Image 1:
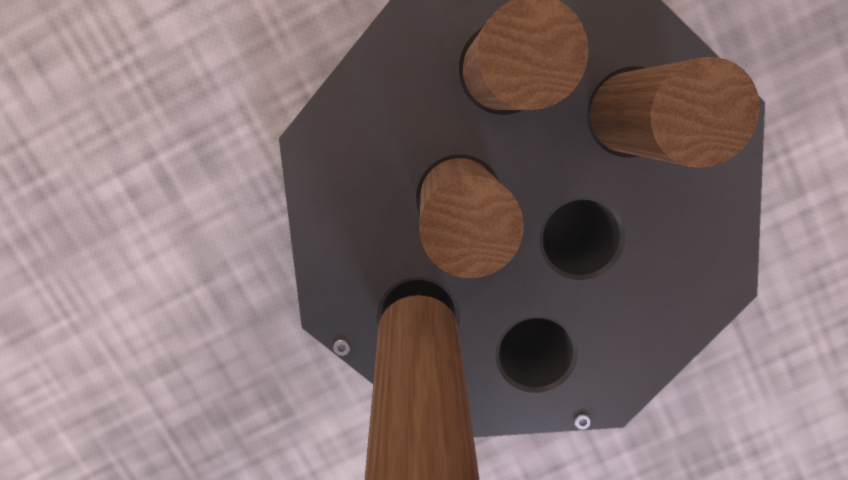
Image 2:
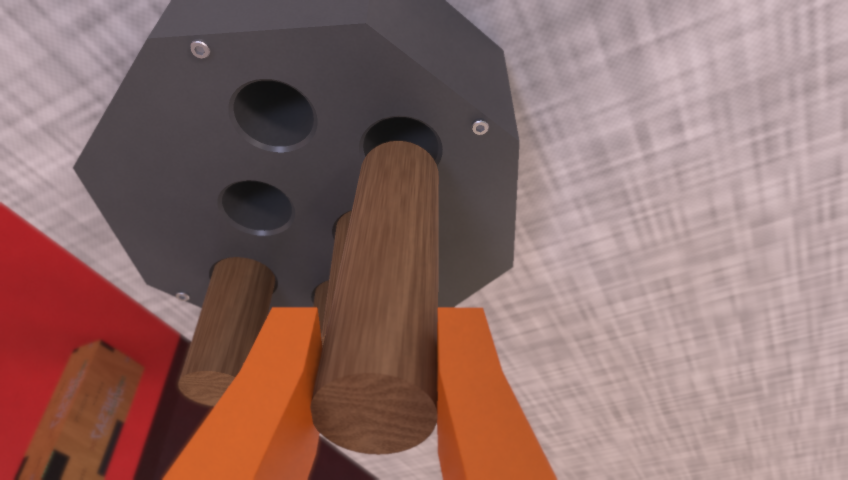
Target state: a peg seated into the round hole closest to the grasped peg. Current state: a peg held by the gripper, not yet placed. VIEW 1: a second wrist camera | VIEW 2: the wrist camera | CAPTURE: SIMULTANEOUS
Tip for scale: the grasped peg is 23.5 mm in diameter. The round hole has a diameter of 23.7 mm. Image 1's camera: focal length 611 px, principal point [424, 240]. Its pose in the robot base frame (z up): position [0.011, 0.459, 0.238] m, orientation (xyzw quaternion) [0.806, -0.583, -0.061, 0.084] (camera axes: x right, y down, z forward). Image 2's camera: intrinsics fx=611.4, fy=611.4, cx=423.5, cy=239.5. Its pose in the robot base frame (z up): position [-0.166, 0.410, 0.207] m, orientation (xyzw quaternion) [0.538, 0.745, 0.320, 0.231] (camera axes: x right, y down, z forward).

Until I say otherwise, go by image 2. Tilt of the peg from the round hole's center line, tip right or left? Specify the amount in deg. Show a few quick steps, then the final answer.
Tip at [399, 176]
50 mm back along its center line: [387, 284]
If it were straight, that would be at [393, 310]
The difference has a component of 6.9 px left
At about 4.21 px/mm, that's 6.9 / 4.21 = 1.6 mm
Its back end leans asin(1.6 / 50) = 2° that way, so its tip points right
So: Right, 2 degrees

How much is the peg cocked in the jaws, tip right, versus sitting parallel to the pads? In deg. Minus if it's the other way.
1

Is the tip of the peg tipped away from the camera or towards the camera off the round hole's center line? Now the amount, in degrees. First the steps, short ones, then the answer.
If it were straight, the peg would be seen about 41° from end-on
It's seen about 30° from end-on
Its back end leans 41 - 30 = 11° towards the camera, so its tip points away from the camera
So: Away, 11 degrees
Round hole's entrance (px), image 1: [418, 317]
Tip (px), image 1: [418, 331]
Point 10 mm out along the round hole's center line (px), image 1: [418, 328]
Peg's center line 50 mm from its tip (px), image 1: [421, 449]
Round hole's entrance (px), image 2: [400, 150]
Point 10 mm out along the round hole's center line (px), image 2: [399, 171]
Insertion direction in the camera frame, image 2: [0.00, -0.72, 0.69]
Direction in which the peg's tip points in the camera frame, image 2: [0.02, -0.59, 0.81]
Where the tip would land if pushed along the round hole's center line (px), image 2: [400, 150]
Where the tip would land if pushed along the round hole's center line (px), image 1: [418, 317]

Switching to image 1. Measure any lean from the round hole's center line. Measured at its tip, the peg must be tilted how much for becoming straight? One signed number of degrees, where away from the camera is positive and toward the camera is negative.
+10°

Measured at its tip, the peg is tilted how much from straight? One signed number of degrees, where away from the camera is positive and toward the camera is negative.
-10°
